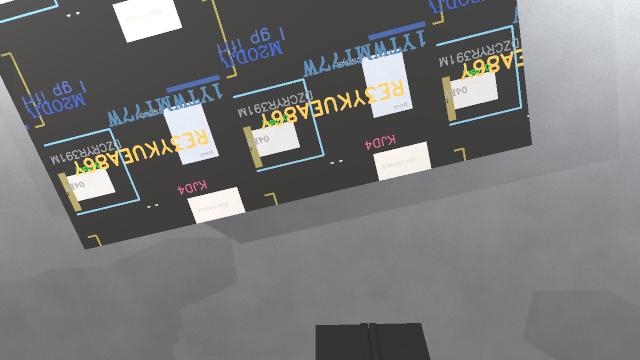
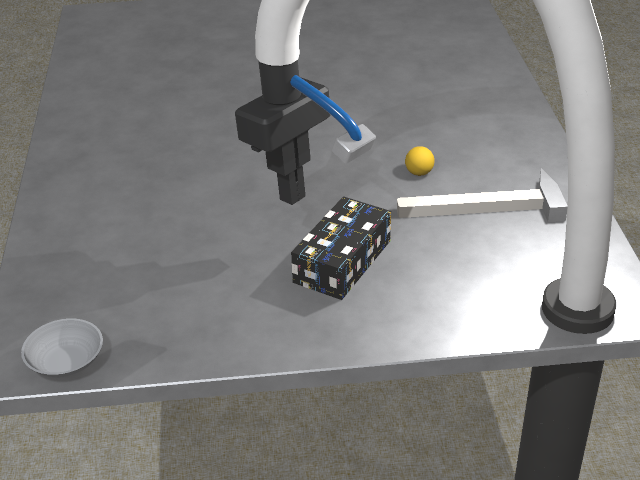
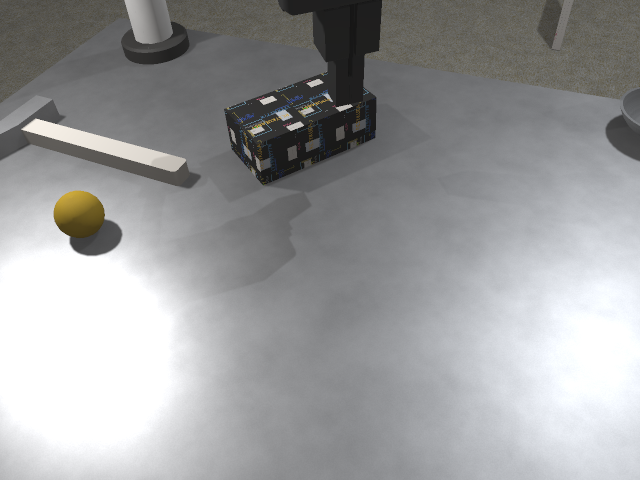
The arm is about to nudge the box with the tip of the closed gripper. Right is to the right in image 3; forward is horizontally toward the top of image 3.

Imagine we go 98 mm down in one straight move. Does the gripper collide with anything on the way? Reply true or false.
true
